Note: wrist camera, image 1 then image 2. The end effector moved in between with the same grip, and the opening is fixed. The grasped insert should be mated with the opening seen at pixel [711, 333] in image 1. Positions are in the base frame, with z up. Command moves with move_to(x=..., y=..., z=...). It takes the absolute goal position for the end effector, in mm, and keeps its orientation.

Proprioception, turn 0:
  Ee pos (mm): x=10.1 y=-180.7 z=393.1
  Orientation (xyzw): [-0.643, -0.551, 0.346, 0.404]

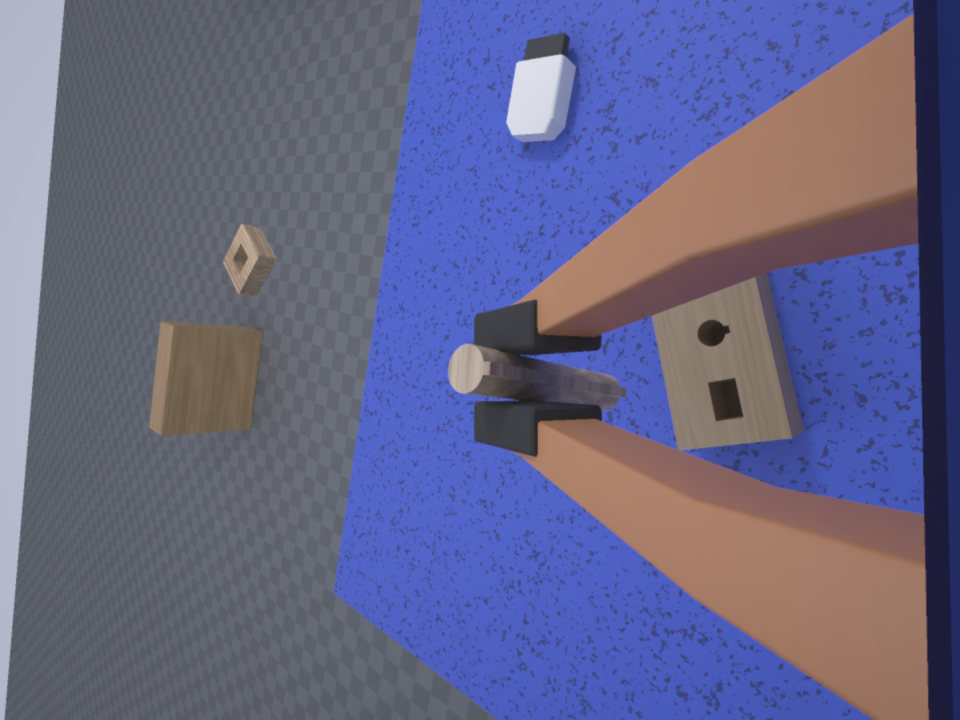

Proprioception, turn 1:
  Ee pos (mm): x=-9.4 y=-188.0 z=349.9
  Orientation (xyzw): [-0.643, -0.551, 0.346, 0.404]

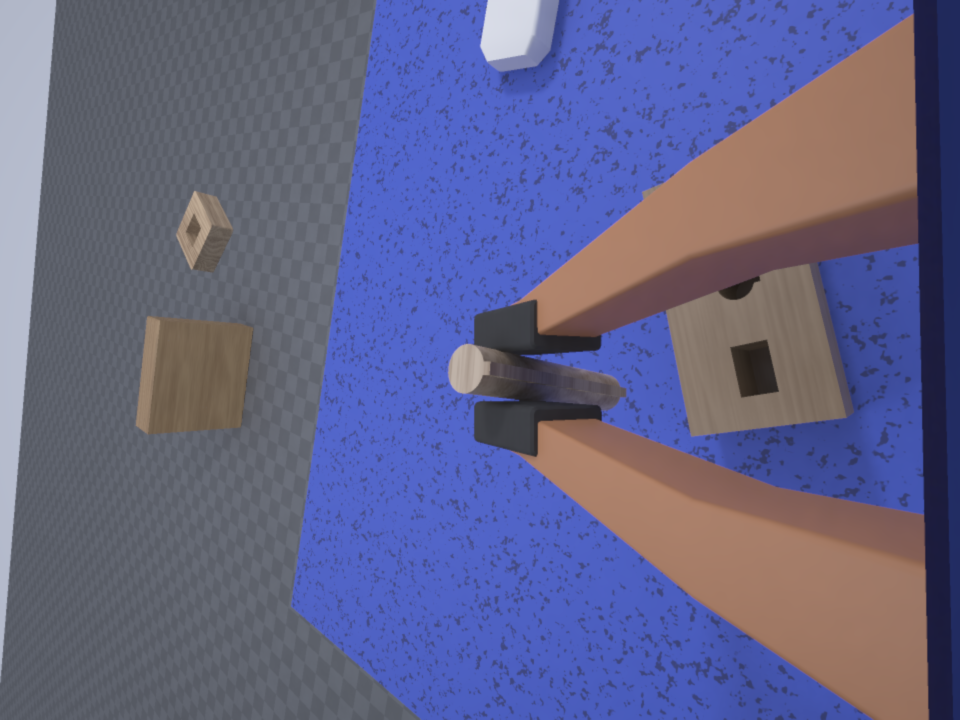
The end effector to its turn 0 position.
move_to(x=10.1, y=-180.7, z=393.1)
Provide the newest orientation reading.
[-0.643, -0.551, 0.346, 0.404]
